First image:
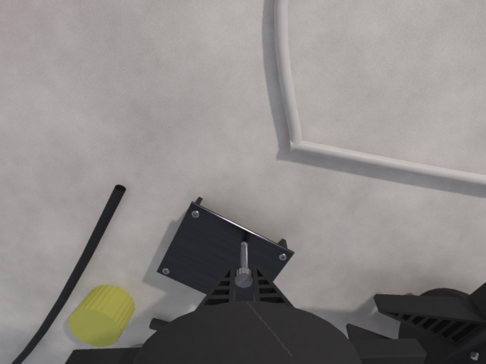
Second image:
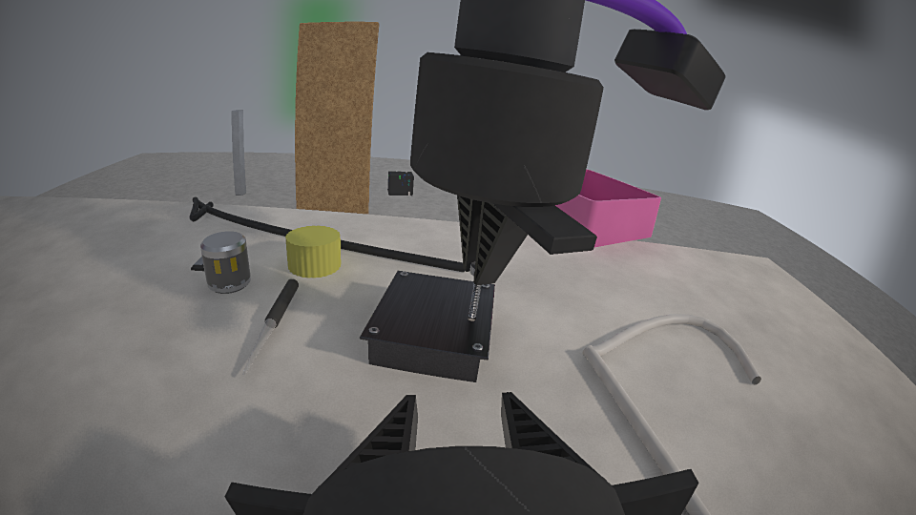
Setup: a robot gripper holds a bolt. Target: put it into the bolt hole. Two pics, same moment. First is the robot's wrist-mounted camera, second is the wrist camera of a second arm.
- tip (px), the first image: (244, 246)
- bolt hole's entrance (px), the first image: (244, 244)
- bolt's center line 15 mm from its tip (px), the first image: (244, 261)
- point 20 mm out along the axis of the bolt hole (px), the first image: (242, 266)
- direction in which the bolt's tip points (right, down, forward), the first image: [0.01, -0.34, 0.94]
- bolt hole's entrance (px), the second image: (471, 318)
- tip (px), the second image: (472, 316)
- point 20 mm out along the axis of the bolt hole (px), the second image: (476, 284)
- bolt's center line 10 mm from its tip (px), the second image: (474, 299)
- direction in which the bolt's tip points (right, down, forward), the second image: [-0.12, 0.88, 0.45]
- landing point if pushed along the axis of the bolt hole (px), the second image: (471, 318)
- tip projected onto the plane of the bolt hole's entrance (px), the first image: (244, 244)

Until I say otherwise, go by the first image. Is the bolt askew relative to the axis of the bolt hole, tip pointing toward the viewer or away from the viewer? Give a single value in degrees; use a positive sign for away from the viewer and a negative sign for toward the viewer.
1

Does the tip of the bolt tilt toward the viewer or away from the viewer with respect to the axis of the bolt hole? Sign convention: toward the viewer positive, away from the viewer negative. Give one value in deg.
-1
